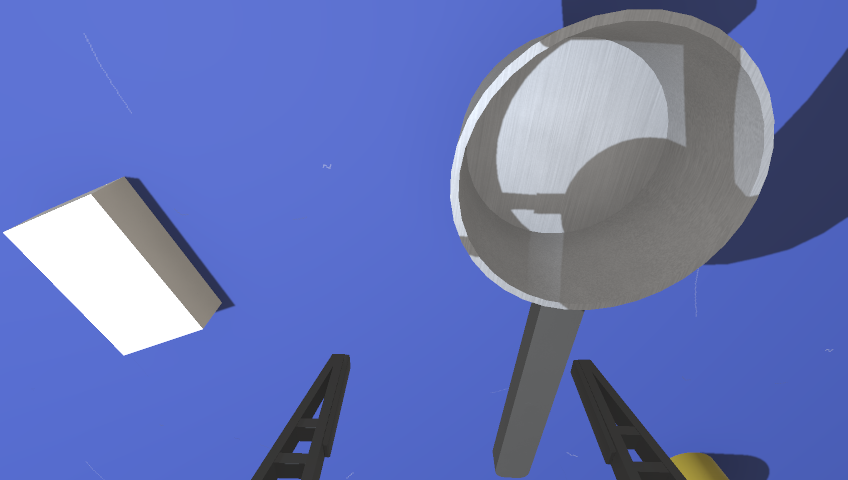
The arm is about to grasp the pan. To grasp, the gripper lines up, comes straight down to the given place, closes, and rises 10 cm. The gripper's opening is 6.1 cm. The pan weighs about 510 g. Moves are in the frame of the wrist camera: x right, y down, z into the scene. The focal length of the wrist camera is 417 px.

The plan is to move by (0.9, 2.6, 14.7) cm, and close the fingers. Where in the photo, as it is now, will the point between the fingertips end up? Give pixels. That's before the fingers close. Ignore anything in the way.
(453, 335)

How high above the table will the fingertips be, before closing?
2.3 cm

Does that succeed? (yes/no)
no

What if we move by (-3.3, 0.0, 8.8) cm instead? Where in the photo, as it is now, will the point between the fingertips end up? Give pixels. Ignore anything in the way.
(377, 309)

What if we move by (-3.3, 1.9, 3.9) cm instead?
(363, 382)
